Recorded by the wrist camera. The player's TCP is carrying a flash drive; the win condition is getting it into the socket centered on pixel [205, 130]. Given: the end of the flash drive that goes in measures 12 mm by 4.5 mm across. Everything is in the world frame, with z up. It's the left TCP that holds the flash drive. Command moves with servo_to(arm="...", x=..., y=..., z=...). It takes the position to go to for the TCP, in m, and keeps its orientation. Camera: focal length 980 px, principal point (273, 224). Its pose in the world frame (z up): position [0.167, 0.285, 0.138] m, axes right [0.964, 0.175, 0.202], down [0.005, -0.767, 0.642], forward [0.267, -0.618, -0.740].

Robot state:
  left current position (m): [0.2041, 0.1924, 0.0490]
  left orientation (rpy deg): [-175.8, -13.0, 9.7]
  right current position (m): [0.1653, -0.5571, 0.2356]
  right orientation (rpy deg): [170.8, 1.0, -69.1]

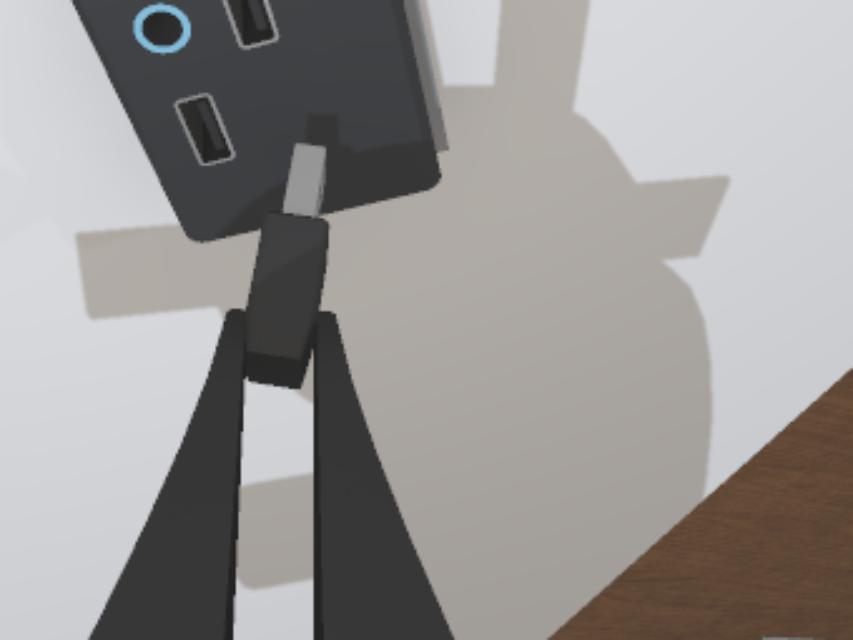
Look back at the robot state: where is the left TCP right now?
[0.2041, 0.1924, 0.0490]
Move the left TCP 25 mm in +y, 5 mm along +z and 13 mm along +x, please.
servo_to(arm="left", x=0.2171, y=0.2174, z=0.0540)
